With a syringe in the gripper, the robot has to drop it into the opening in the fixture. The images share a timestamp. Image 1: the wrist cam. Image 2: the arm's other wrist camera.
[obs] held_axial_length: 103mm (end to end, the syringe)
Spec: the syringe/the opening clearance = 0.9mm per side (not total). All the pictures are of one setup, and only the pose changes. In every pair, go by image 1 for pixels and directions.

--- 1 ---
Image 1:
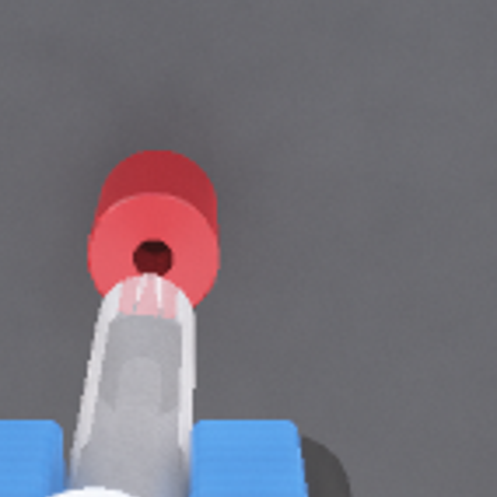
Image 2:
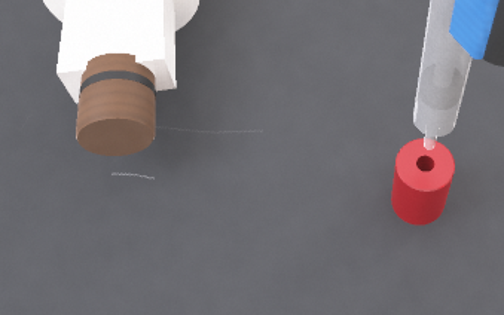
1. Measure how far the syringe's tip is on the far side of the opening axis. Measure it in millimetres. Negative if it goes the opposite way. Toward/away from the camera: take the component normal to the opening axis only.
0.0
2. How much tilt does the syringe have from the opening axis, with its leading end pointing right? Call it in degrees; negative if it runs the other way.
0
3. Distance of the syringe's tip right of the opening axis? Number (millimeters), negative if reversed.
0.0
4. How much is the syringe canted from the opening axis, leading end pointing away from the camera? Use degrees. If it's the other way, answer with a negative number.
0
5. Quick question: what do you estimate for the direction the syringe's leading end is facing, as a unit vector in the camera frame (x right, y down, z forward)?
[0.00, -0.47, 0.88]
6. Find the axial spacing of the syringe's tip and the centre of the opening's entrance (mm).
11.4

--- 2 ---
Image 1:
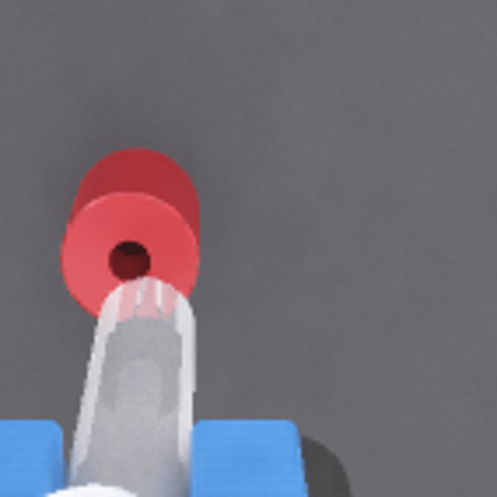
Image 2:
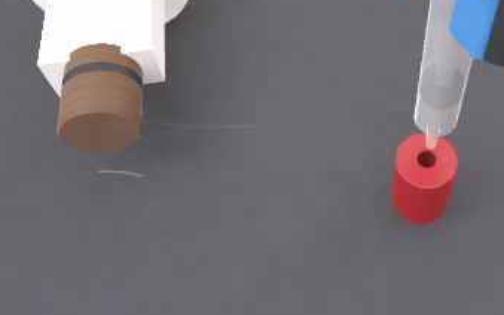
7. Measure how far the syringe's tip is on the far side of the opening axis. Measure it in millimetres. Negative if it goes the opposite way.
2.9
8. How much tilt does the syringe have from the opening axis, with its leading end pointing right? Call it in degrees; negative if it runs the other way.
0
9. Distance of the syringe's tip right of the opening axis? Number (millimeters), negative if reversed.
3.4
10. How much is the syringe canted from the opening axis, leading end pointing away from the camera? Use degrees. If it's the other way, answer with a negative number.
0
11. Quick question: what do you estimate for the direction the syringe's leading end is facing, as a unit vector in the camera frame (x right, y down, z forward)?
[0.00, -0.46, 0.89]
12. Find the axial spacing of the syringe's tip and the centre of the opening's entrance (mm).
1.5

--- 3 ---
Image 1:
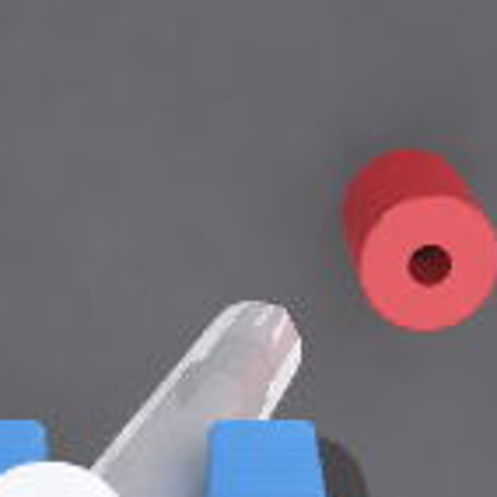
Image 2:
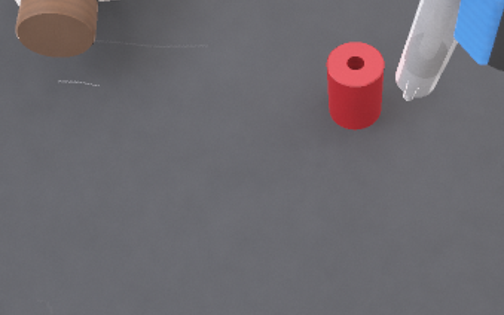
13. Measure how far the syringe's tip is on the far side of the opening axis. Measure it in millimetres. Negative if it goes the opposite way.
0.2
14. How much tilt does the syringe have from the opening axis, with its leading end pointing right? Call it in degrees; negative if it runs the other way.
12
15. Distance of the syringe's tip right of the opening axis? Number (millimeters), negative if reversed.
-22.1
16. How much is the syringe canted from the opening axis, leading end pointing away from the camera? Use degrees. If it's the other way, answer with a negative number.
8
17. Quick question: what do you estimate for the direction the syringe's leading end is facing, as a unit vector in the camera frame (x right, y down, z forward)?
[0.24, -0.40, 0.89]
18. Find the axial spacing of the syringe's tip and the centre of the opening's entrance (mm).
0.6

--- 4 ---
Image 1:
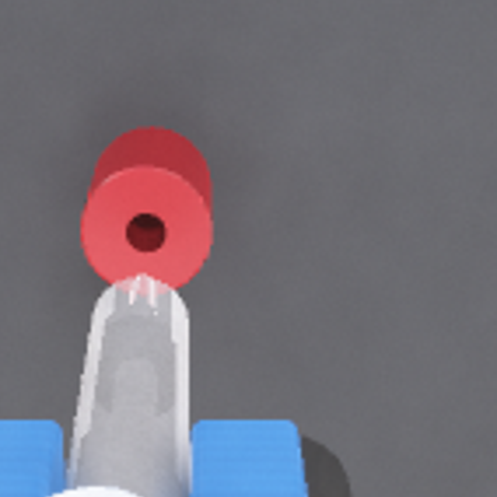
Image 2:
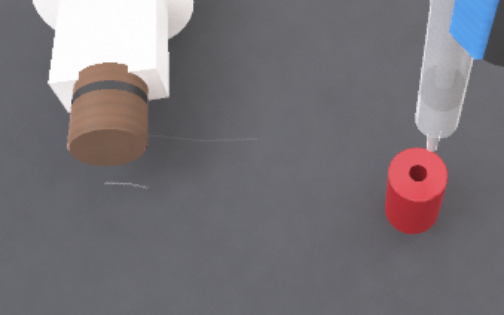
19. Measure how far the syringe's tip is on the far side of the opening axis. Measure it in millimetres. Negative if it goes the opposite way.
3.7
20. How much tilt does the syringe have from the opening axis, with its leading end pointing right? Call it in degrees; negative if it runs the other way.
-1
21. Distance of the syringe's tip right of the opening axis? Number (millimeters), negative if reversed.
0.6
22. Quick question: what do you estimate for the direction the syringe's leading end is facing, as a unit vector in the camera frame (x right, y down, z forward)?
[-0.01, -0.46, 0.89]
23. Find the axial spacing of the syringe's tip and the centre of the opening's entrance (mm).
12.9

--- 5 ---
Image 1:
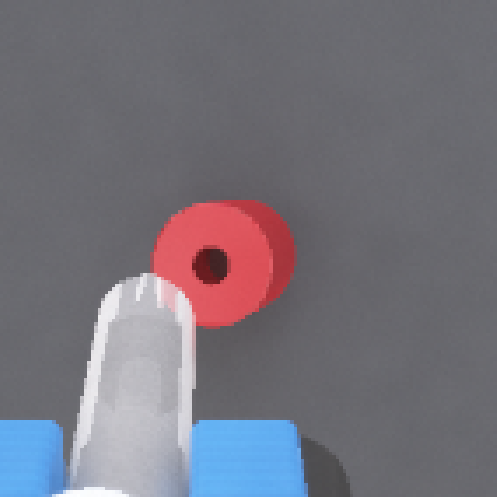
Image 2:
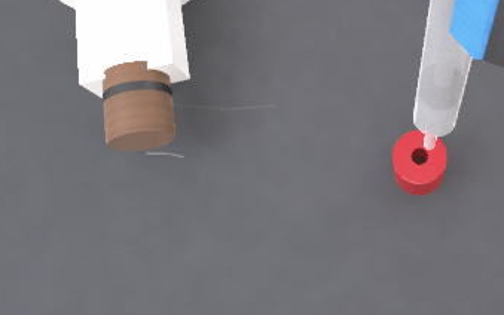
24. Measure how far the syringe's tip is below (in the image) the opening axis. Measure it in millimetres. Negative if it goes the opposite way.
0.9
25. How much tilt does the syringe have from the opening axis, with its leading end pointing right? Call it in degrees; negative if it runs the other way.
-11
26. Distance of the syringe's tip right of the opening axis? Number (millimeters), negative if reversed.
-3.4
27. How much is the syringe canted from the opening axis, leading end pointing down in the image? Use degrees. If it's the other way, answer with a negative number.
-14
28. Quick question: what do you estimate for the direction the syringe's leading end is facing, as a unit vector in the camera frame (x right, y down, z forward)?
[0.00, -0.47, 0.88]
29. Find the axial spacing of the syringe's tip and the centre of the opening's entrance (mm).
26.2

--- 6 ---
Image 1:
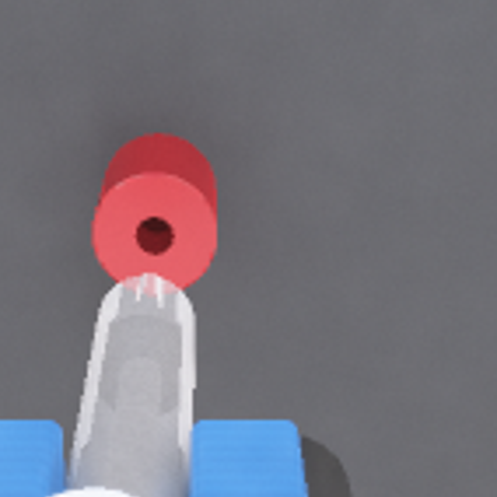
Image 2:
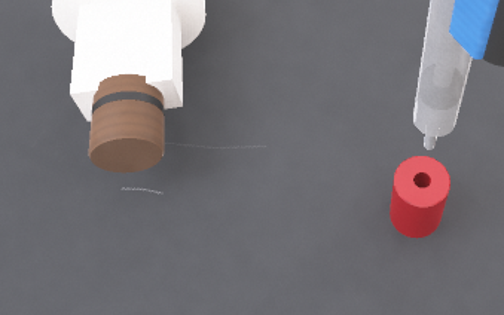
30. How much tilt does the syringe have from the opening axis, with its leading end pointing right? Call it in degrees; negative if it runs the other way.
0
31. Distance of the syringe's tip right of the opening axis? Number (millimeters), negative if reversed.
0.1
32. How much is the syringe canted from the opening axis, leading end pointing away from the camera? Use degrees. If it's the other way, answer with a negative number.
0
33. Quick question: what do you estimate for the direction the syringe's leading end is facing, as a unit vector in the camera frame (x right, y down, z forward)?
[0.00, -0.47, 0.88]
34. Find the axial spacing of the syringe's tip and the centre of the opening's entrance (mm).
22.8
